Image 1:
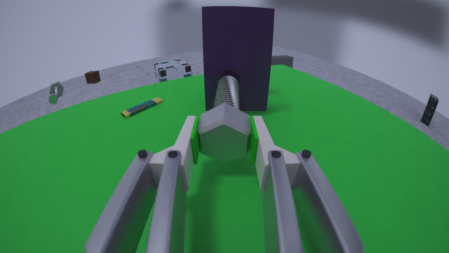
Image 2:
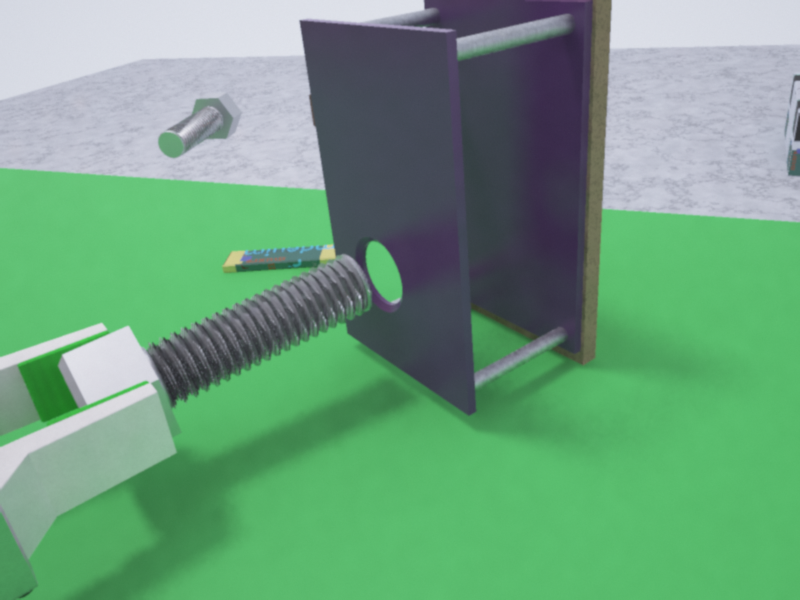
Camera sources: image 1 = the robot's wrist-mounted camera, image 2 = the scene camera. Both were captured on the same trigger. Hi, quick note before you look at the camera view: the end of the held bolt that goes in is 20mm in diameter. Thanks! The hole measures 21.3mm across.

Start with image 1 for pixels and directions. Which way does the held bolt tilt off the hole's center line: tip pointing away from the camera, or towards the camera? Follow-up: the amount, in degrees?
towards, 5 degrees

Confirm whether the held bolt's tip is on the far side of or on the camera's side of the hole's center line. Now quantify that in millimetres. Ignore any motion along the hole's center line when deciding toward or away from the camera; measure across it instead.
far side, 0.2 mm

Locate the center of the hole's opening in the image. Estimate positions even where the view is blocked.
(229, 81)

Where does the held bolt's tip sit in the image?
(228, 84)

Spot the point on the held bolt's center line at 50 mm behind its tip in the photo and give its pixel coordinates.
(226, 112)

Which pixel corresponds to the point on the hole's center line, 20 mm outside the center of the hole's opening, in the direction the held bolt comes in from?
(230, 88)

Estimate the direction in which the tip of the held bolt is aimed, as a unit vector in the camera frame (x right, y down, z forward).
[0.05, -0.60, 0.80]

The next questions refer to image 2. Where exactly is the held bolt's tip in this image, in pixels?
(356, 282)

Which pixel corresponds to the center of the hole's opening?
(377, 275)

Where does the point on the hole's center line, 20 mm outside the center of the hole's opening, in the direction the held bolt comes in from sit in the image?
(324, 297)

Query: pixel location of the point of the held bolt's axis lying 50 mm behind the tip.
(208, 353)

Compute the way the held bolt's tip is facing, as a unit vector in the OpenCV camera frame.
[0.81, -0.41, 0.41]

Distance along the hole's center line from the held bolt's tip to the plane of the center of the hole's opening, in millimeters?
7.2 mm

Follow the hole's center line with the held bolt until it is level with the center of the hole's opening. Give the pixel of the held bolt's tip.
(374, 274)

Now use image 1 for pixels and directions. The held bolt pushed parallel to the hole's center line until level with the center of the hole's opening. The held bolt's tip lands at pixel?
(228, 82)
